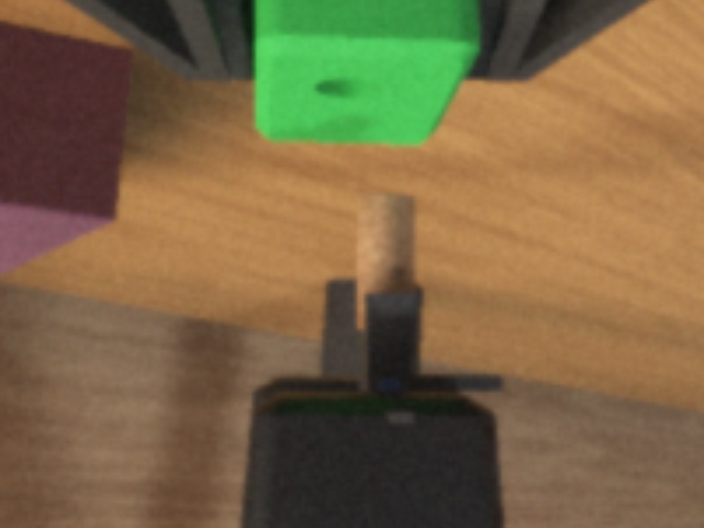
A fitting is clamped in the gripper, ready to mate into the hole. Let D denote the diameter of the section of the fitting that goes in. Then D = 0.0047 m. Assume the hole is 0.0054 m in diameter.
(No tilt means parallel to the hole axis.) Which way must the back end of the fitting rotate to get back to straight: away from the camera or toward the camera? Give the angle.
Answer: Toward the camera, 8°
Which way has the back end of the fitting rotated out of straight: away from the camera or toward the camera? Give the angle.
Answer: Away from the camera, 8°
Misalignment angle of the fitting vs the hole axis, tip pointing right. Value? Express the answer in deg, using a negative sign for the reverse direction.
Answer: +1
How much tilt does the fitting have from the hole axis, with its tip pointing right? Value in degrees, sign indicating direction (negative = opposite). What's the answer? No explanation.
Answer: +1
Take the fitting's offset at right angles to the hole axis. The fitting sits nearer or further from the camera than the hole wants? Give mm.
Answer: Further, 4.3 mm.
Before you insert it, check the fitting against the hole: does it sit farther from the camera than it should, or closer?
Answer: Farther
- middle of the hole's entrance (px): (347, 88)
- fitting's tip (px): (387, 196)
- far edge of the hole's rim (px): (348, 97)
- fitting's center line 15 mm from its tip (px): (384, 376)
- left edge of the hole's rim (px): (314, 88)
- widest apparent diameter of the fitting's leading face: 57 px
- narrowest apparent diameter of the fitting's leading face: 4 px
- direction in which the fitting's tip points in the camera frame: [0.01, -1.00, 0.03]
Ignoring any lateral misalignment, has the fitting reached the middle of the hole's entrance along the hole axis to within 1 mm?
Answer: no
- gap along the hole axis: 8.0 mm
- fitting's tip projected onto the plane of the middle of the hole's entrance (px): (387, 103)
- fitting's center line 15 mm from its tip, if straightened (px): (387, 376)
